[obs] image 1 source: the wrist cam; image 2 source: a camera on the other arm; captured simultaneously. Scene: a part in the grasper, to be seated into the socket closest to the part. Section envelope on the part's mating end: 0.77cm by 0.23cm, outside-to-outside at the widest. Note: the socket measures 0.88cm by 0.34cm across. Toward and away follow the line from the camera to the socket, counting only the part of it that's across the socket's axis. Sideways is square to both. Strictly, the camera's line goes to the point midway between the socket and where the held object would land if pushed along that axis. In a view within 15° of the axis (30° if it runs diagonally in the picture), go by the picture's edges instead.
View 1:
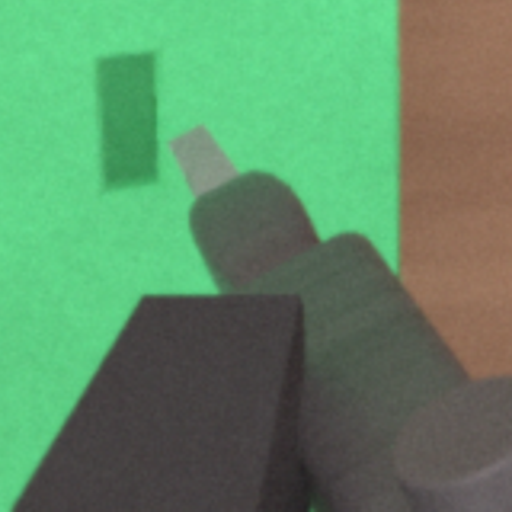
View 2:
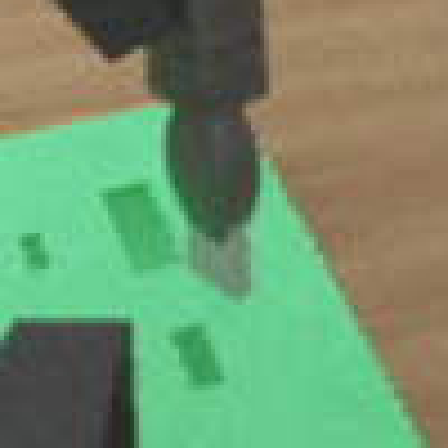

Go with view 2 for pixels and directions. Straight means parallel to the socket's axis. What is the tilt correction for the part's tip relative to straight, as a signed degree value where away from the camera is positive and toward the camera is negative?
+4°

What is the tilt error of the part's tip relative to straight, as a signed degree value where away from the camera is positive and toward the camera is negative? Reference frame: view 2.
-4°

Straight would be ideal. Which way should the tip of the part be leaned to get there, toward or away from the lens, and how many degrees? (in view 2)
Away from the lens, 4°

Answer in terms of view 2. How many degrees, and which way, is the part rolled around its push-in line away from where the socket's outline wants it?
21° counterclockwise.

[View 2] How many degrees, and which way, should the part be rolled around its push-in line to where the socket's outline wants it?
21° clockwise.

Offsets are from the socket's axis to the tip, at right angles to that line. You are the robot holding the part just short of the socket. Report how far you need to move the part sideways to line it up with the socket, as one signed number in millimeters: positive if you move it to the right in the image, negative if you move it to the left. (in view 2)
-2.5 mm

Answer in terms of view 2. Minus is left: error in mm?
2.5 mm
